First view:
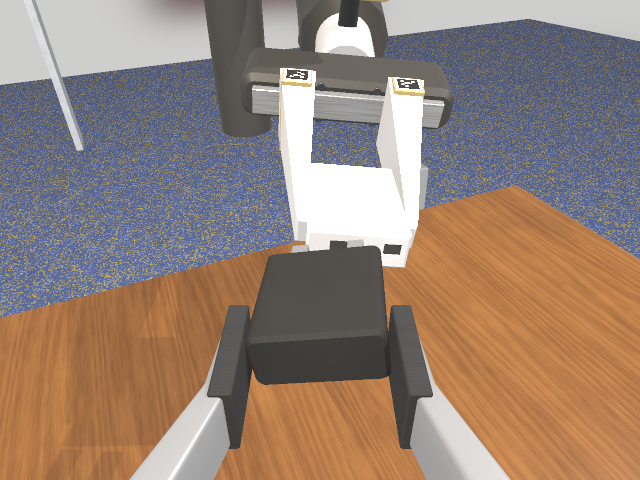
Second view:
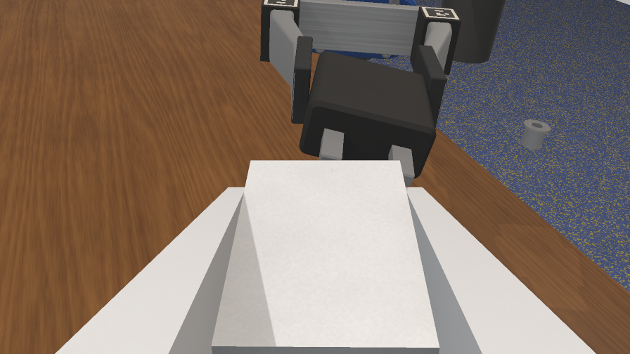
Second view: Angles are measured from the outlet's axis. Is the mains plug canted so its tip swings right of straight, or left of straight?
Left
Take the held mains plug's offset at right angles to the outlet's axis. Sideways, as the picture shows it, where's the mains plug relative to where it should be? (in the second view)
Too far right
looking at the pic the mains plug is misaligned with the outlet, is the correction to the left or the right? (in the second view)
to the left
